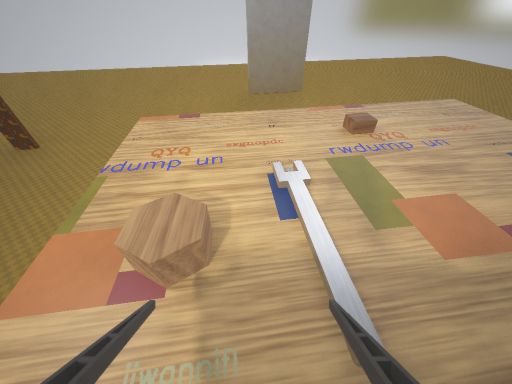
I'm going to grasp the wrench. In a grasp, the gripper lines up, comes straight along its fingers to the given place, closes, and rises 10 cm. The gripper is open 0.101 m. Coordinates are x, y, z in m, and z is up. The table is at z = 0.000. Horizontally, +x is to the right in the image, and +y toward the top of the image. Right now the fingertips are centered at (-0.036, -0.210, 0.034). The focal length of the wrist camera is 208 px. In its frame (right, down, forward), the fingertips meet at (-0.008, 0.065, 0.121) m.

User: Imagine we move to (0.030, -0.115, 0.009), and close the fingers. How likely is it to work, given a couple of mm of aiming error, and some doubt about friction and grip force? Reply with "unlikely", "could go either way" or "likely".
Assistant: likely

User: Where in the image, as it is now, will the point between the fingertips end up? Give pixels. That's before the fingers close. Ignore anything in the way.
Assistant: (313, 212)

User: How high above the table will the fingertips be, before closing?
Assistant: 0.009 m

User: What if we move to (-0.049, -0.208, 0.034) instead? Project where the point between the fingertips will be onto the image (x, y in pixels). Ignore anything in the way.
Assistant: (220, 298)

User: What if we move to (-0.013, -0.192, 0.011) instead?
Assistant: (276, 289)
